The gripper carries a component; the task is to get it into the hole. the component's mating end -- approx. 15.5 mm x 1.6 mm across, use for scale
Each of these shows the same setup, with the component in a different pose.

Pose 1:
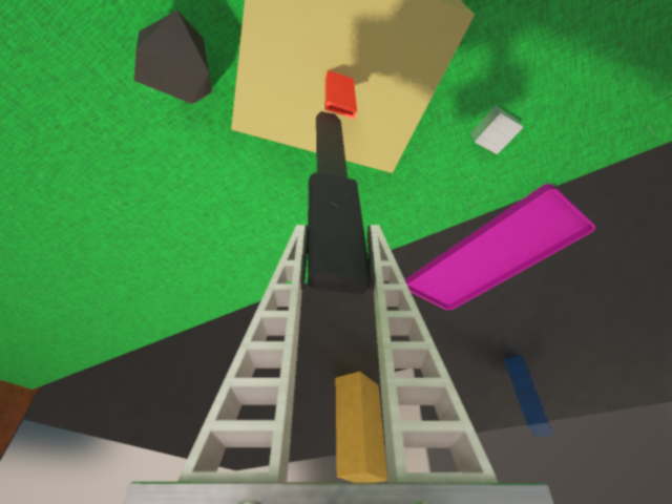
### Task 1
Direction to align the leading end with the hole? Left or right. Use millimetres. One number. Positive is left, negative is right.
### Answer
-8.1
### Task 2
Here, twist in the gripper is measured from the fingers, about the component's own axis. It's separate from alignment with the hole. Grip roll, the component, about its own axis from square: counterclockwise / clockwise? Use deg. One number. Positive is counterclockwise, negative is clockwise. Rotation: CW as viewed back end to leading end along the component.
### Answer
-14
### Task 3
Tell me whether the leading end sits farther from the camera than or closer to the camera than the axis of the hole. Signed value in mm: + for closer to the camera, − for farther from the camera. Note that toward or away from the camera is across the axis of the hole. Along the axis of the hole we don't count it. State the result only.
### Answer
-0.8
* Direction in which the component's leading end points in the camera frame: [-0.05, -0.75, 0.66]

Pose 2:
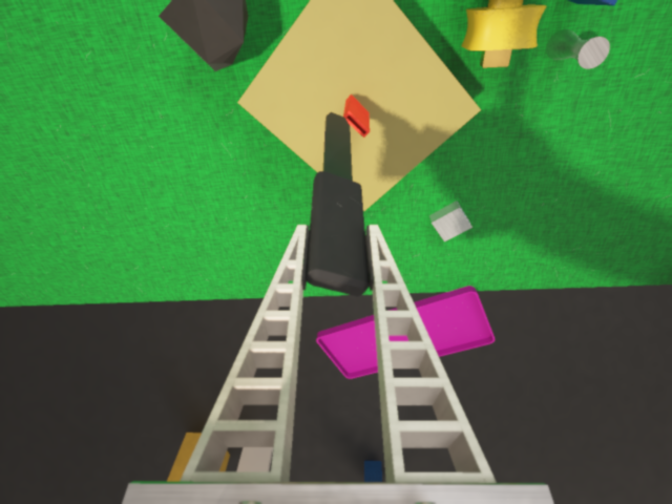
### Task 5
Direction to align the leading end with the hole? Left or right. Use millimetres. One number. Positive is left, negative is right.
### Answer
-12.7
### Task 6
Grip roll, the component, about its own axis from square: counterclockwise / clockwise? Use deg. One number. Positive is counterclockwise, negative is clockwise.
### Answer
-22
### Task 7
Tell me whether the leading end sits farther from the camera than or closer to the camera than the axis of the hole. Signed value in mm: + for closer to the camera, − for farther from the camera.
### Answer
7.6
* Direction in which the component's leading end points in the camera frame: [0.00, -0.74, 0.67]

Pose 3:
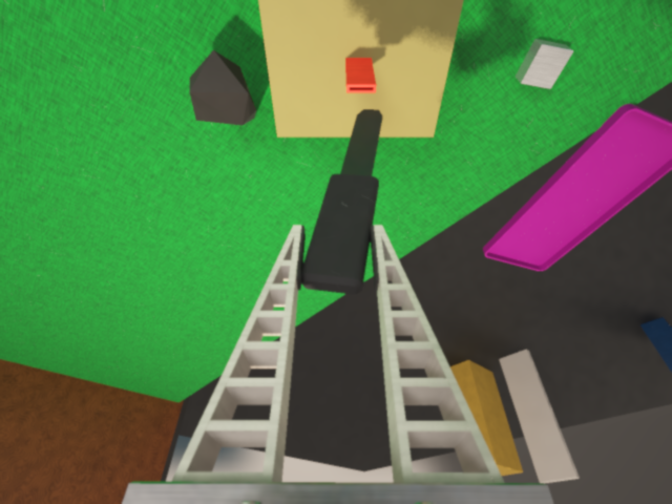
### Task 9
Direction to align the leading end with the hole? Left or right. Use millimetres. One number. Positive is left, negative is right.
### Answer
4.7
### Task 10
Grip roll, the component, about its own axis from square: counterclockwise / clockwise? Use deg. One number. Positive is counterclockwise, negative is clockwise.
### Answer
3
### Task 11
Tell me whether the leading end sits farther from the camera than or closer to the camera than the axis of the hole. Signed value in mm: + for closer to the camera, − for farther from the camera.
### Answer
-1.1
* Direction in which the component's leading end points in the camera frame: [0.18, -0.75, 0.63]

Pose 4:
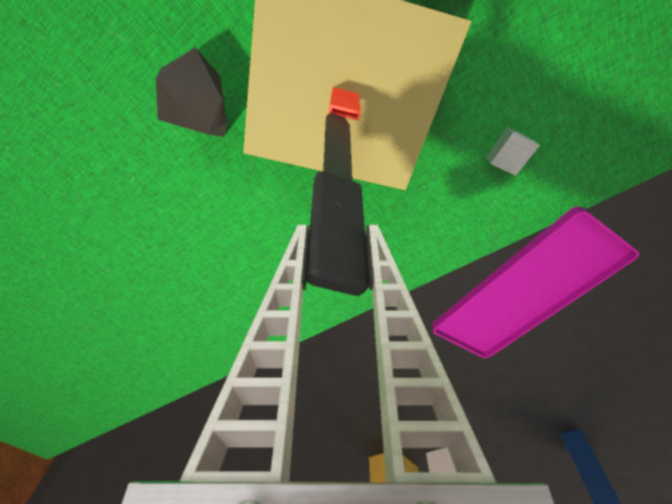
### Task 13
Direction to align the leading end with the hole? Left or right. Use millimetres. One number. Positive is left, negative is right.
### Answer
-4.1
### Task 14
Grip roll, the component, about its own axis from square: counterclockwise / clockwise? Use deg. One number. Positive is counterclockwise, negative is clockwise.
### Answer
-22
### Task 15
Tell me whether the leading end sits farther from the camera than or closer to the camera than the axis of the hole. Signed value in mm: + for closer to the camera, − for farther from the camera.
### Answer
-1.2
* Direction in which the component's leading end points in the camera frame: [0.00, -0.74, 0.67]

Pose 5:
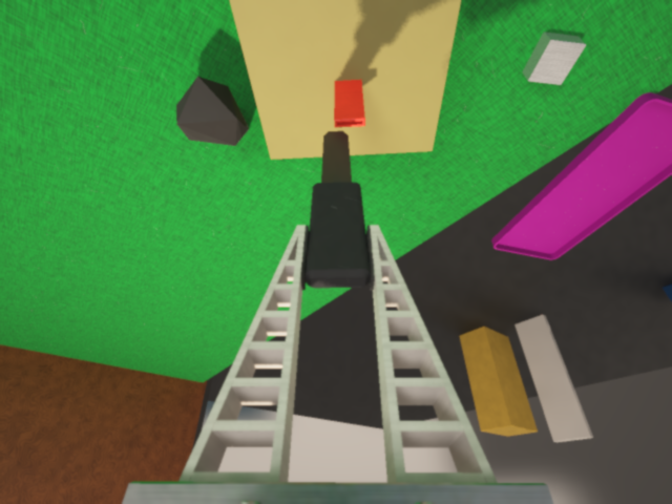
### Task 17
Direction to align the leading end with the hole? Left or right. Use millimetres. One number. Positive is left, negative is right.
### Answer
-9.0
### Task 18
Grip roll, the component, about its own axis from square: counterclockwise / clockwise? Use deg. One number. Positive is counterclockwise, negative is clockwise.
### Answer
1
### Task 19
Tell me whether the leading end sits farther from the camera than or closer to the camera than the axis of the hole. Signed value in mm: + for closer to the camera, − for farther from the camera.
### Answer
-4.3
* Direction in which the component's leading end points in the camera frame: [-0.01, -0.67, 0.75]
